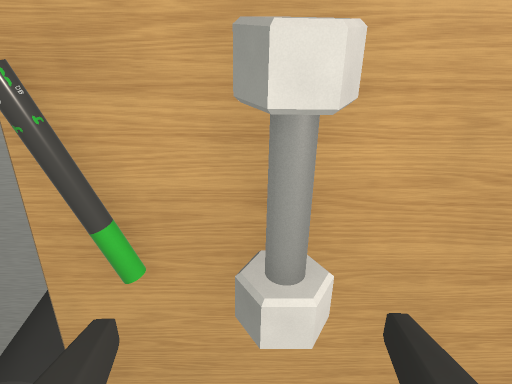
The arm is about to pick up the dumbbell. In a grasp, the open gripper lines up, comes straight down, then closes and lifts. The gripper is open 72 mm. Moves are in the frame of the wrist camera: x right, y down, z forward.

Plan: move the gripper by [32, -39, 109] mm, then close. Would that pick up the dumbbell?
Yes.

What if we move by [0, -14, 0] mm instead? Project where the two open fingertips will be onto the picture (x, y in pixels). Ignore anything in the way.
[117, 277] and [384, 272]

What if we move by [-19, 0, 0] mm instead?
[48, 329] and [316, 324]

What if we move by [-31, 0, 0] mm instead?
[1, 329] and [269, 324]

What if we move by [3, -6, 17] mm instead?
[147, 290] and [377, 286]

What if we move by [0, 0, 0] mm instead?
[117, 329] and [384, 324]

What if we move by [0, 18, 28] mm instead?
[147, 353] and [357, 348]

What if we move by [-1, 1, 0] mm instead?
[113, 333] and [381, 328]
